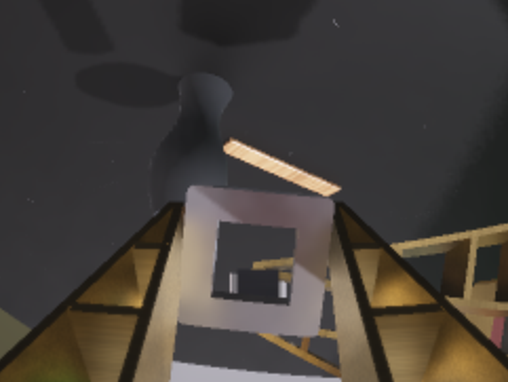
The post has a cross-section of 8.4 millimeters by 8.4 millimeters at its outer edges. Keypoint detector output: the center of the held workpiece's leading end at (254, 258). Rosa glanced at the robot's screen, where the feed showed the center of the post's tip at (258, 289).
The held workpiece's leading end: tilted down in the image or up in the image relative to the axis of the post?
Up
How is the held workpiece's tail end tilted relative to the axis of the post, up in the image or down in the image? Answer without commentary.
Down
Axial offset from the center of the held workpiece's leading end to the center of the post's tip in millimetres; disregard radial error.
Unclear when looking along the axis: probably 6 to 17 mm. A side view would help.
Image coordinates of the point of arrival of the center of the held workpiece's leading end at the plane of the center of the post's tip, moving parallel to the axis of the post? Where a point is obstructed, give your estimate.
(254, 265)
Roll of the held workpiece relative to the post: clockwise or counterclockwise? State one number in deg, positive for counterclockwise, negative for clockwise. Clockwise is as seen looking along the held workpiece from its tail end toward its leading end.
-6
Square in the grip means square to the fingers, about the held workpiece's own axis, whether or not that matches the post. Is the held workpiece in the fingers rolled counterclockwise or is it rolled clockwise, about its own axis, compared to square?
Clockwise
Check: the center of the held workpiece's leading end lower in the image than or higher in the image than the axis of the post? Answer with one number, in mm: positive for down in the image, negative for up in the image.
-5
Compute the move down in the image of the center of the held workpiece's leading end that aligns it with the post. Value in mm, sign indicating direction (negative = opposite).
+5
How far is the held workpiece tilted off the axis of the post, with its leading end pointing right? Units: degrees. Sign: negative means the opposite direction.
+1
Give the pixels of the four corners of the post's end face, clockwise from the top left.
(236, 268), (279, 268), (279, 310), (236, 310)
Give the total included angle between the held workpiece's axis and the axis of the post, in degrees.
20°
